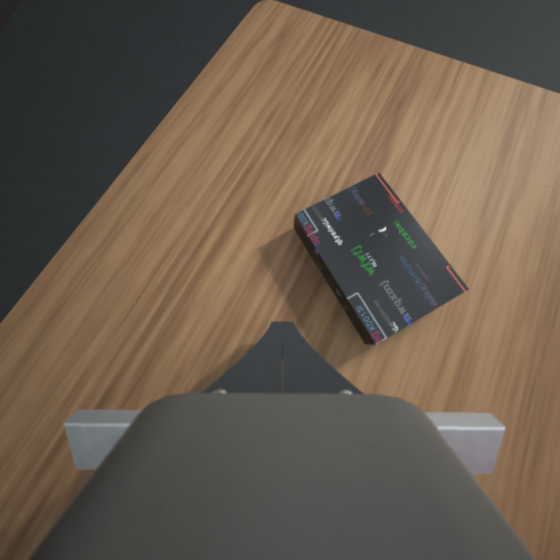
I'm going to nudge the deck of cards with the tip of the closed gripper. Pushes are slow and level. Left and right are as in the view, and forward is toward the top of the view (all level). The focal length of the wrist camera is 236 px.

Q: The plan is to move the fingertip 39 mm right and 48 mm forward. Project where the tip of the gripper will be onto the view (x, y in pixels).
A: (343, 255)

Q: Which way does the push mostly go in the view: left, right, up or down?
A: up

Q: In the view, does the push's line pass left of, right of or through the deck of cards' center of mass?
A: Left of it

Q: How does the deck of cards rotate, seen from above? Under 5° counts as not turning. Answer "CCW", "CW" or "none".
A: CW

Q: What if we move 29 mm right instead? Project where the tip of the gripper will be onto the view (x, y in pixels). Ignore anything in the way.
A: (332, 332)

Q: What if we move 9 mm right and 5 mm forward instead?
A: (297, 323)

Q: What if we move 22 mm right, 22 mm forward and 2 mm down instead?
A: (318, 295)

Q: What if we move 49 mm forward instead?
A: (282, 254)

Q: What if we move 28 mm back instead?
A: (282, 383)

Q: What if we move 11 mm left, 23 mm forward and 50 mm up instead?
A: (254, 270)
